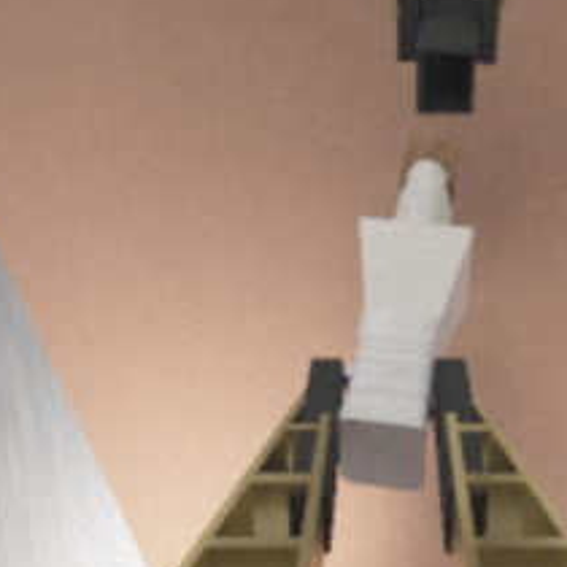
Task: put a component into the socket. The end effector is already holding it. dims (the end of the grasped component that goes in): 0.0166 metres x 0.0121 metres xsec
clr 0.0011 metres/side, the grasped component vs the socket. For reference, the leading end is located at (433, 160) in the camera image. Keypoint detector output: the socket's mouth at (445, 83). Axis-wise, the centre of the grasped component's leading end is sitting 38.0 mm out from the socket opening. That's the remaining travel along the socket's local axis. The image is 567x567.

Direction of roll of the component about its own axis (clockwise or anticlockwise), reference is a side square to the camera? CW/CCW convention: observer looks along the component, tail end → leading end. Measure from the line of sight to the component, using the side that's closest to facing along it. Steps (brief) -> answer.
Across its leading end, its midline runs from (414, 158) to (453, 162)
Square to the camera, that would run from (414, 156) to (453, 163)
So it's rolled about 6° anticlockwise
Final answer: Anticlockwise
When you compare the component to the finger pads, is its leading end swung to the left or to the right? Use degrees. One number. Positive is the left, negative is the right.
-8
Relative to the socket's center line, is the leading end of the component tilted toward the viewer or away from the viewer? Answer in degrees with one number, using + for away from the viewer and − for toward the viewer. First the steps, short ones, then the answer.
If it were straight, the component would be seen about 35° from end-on
It's seen about 39° from end-on
Its tail end leans 39 - 35 = 4° away from the viewer, so its leading end points toward the viewer
Final answer: -4
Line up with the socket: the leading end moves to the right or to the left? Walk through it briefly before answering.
Leading end at (433, 160), socket at (445, 83)
Gap along the axis ≈ 38.0 mm
Pushed straight in, it lands at (438, 82)
Its miss has a component of 7.6 px to the left
Scale that way ≈ 3.52 px/mm
Offset = 7.6 / 3.52 = 2.2 mm
Final answer: Right
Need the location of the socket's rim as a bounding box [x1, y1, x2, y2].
[420, 52, 472, 111]
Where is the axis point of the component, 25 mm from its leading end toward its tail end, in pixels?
(421, 228)
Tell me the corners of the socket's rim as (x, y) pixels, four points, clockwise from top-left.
(420, 52), (472, 53), (469, 111), (420, 110)
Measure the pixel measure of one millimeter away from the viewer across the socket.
3.1
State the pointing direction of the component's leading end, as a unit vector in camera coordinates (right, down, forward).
[0.14, -0.70, 0.70]
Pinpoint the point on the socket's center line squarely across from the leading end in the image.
(442, 160)
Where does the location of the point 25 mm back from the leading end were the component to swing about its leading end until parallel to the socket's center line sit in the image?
(430, 224)
